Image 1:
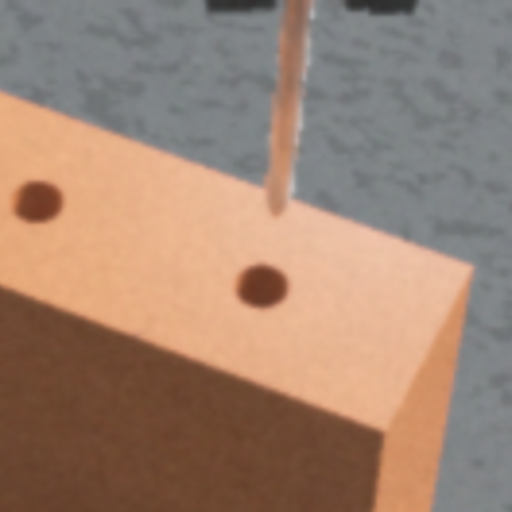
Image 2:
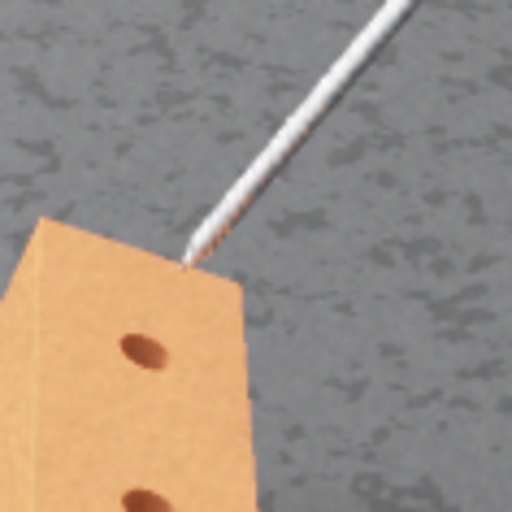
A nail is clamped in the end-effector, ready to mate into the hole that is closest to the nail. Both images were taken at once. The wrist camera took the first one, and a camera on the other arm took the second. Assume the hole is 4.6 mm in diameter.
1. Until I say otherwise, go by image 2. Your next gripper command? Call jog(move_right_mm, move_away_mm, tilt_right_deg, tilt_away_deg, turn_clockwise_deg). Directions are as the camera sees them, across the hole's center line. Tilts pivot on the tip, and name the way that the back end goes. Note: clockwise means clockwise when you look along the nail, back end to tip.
jog(0.4, -0.8, -13, -12, 0)

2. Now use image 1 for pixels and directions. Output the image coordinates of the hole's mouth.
(261,286)

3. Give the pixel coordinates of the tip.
(275,217)

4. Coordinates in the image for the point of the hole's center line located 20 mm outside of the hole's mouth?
(270,91)

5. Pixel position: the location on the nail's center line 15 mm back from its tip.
(286,117)

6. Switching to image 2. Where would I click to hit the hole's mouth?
(145,352)

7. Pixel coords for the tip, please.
(180,271)

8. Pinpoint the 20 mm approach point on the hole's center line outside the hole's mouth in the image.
(244,155)

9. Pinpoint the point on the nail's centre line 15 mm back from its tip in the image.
(298,130)

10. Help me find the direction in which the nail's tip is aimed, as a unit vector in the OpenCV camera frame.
[-0.59, 0.73, 0.35]

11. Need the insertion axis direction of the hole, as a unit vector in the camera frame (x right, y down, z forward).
[-0.36, 0.77, 0.53]

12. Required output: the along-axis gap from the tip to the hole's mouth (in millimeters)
7.8

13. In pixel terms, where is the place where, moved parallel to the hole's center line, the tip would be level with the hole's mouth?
(143,345)

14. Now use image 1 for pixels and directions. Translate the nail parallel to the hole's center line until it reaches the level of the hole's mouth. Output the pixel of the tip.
(272,288)
